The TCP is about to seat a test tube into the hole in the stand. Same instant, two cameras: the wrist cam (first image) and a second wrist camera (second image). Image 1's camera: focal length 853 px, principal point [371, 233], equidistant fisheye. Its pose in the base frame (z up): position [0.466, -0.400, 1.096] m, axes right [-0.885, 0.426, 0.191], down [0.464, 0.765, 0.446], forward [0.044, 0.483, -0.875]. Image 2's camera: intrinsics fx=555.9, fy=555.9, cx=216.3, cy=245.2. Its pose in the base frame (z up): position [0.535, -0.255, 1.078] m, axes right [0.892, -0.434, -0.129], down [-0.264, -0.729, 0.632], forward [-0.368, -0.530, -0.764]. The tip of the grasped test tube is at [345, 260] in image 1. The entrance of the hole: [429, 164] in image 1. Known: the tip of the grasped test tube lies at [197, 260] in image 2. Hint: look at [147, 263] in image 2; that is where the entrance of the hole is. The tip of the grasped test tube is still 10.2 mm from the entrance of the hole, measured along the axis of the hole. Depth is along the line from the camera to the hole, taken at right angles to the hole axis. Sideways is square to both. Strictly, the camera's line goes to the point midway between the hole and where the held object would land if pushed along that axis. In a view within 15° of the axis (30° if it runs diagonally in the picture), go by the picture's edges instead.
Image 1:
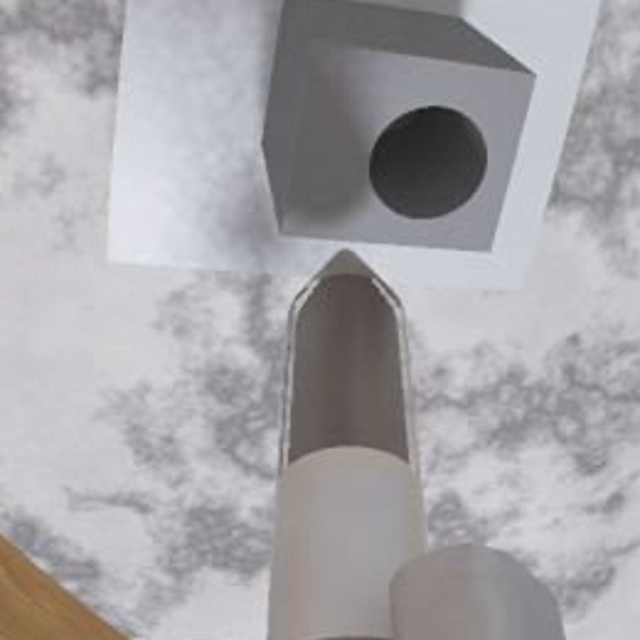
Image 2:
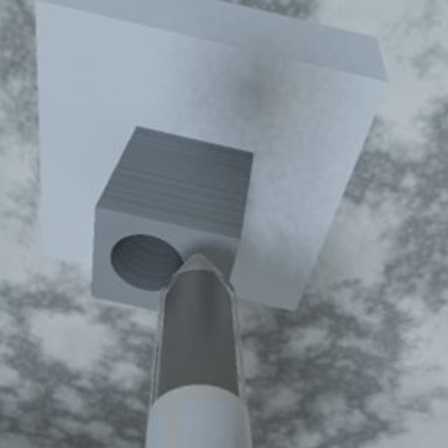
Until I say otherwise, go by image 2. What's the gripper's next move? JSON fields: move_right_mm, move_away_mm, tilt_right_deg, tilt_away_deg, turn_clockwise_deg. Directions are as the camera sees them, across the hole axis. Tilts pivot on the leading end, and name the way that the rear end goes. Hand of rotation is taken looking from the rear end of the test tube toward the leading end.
{"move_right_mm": -12.8, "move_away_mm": 15.6, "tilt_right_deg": -7, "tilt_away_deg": 9, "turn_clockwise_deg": 0}
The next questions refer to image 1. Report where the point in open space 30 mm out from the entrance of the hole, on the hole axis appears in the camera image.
[481, 243]
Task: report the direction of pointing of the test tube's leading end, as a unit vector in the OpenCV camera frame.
[-0.03, -0.55, 0.84]
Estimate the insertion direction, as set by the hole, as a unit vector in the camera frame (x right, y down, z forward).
[-0.19, -0.45, 0.87]
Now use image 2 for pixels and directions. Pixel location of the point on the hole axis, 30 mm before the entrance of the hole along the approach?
[119, 345]
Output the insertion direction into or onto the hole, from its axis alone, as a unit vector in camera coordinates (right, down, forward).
[0.13, -0.63, 0.76]
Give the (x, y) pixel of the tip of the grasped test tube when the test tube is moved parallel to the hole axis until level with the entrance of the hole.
[203, 236]
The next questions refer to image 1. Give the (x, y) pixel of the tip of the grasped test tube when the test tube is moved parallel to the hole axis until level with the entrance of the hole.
[336, 232]
